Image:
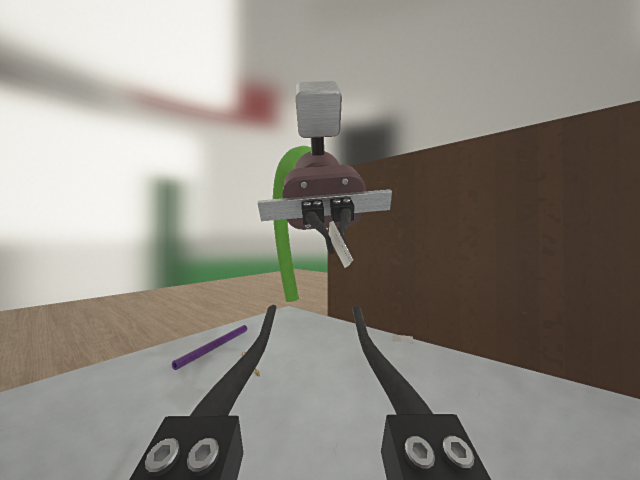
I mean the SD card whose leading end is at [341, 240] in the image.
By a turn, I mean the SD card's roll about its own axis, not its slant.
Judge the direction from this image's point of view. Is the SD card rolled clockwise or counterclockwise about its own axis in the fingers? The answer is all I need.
Counterclockwise
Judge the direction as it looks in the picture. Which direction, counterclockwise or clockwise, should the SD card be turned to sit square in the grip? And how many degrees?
19.9° clockwise
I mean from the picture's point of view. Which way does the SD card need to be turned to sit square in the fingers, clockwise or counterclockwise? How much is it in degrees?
19.9° clockwise
